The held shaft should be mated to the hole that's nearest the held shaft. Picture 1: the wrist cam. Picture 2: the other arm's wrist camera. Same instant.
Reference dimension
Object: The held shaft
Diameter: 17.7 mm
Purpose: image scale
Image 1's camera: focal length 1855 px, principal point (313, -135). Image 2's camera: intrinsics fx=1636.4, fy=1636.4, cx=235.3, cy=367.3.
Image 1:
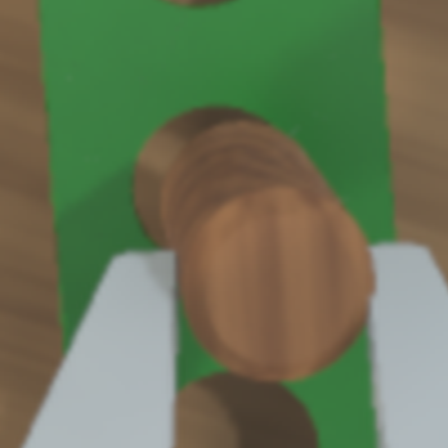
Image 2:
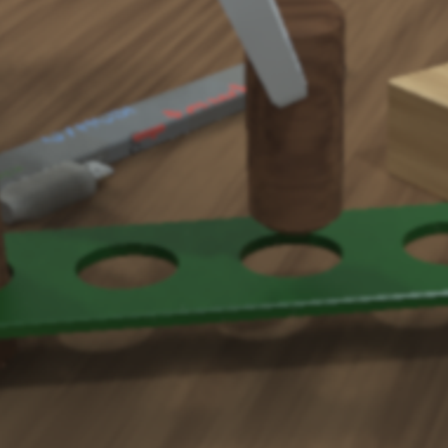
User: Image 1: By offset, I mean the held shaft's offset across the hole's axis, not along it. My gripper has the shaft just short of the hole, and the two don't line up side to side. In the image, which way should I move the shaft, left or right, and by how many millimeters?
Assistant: Left, 2.7 mm
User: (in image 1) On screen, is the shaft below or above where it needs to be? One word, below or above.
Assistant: above
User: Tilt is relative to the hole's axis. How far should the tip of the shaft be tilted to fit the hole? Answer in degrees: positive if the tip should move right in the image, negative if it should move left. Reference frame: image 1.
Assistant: +5.9°
